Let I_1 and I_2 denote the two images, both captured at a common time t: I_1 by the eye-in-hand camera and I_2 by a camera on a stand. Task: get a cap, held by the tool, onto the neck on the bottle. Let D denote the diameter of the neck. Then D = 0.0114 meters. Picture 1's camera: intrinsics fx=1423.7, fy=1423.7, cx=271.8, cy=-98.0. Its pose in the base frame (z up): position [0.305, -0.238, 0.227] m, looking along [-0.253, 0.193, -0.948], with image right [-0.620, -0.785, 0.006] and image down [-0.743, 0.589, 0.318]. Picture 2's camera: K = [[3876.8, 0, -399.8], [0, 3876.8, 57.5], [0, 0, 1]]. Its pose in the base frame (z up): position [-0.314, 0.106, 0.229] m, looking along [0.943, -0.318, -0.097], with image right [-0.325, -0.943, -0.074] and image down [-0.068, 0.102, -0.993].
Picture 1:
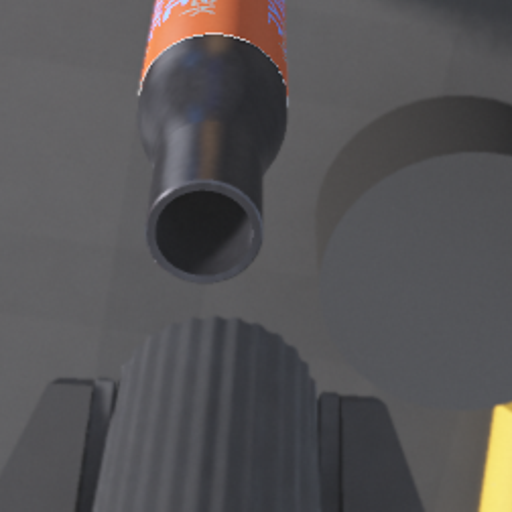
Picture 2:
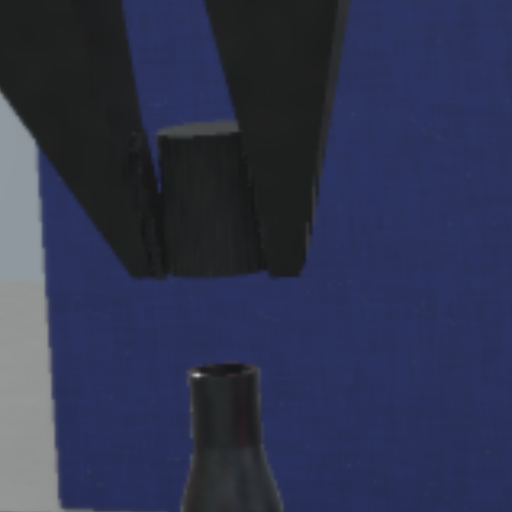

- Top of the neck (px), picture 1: [203, 233]
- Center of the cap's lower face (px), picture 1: [217, 402]
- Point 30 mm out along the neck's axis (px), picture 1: [188, 446]
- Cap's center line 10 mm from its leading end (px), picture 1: [210, 485]
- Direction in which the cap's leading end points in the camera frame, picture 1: [0.02, -0.32, 0.95]
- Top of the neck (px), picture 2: [223, 369]
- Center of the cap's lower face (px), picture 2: [221, 268]
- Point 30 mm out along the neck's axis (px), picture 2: [212, 189]
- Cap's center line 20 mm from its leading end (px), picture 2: [211, 147]
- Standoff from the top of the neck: 17.6 mm
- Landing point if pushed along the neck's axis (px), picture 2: [227, 375]
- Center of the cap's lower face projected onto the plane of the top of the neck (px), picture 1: [222, 283]

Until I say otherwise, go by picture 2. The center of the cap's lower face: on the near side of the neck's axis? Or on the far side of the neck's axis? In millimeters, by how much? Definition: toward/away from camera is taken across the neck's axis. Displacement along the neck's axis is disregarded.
Near side, 5.8 mm

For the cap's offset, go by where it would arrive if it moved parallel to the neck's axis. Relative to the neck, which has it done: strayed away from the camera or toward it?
toward

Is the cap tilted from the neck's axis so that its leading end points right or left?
Right

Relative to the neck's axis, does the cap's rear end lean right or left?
Left

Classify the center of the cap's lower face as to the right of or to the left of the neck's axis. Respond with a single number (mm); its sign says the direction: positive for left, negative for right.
-0.7
